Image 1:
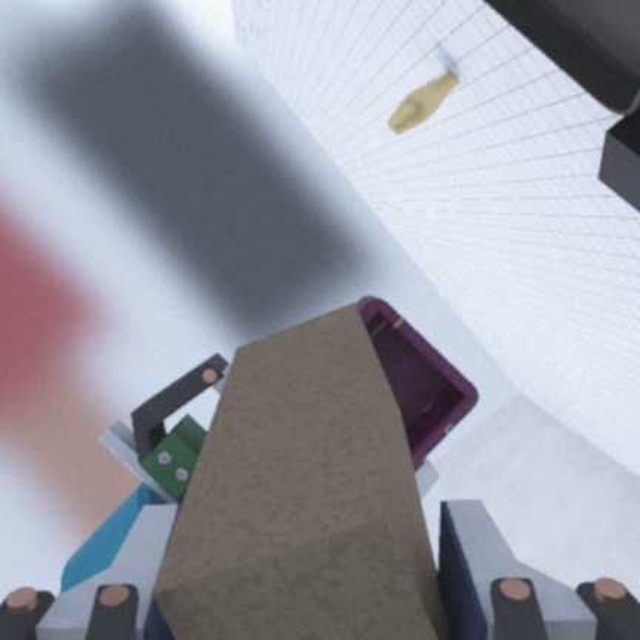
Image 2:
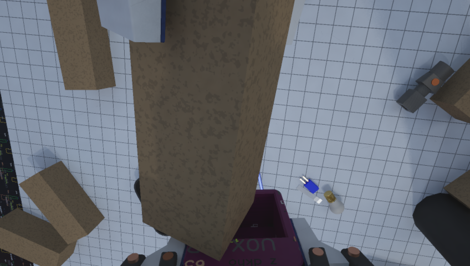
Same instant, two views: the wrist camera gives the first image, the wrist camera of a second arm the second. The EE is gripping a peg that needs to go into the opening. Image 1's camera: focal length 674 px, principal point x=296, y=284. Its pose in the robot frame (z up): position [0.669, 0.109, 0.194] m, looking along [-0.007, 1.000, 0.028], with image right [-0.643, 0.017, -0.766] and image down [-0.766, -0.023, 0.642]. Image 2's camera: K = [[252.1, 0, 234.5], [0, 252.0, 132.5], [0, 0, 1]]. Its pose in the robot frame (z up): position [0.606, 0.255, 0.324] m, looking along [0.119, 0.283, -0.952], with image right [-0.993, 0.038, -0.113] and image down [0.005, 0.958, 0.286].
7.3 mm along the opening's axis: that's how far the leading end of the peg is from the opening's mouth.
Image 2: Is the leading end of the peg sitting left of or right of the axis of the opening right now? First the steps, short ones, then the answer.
Leading end at x=202, y=211, opening at x=241, y=212
Gap along the axis ≈ 7.3 mm
Pushed straight in, it lands at x=203, y=223
Its miss has a component of 38.6 px left
Scale that way ≈ 1.86 px/mm
Offset = 38.6 / 1.86 = 20.8 mm
=> Left
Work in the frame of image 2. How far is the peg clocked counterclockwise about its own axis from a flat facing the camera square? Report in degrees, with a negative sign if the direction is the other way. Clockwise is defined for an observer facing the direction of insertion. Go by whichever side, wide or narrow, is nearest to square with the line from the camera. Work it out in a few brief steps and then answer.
Across its leading end, its midline runs from x=169, y=196 to x=238, y=227
Square to the camera, that would run from x=161, y=209 to x=242, y=213
So it's rolled about 27° clockwise
=> -27
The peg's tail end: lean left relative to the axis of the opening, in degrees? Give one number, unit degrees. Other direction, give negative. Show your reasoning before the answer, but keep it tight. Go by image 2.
Leading end at x=202, y=211
50 mm back along its center line: x=209, y=124
If it were straight, that would be at x=194, y=116
The difference has a component of 15.8 px right
At about 2.29 px/mm, that's 15.8 / 2.29 = 6.9 mm
Its tail end leans asin(6.9 / 50) = 8° that way, so its leading end points left
=> -8
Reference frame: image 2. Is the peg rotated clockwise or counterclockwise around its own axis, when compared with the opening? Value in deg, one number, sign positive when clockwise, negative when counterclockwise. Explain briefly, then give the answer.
Across its leading end, its midline runs from x=169, y=196 to x=238, y=227
Matched to the opening, that would run from x=162, y=207 to x=242, y=214
So it's rolled about 24° clockwise
=> 24
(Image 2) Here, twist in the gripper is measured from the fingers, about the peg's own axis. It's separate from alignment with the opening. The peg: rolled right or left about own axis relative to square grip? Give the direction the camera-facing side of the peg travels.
Right
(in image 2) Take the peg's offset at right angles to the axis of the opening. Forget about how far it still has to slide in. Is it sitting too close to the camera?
Yes
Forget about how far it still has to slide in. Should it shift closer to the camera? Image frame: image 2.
No
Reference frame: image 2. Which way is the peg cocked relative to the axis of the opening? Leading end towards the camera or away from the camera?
Away
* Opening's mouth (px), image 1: x=380, y=398
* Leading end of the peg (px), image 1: x=319, y=380
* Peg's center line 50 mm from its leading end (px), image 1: x=317, y=460
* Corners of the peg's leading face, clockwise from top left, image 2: x=142, y=222, x=190, y=176, x=253, y=201, x=219, y=261
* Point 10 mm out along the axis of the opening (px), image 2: x=241, y=196
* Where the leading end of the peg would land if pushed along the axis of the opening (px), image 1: x=318, y=376
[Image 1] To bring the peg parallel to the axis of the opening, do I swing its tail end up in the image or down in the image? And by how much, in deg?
Up, 15 degrees
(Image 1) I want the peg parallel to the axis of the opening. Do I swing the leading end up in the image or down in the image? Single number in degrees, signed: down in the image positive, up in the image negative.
15
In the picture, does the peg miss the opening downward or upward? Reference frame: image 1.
It misses upward in the picture.
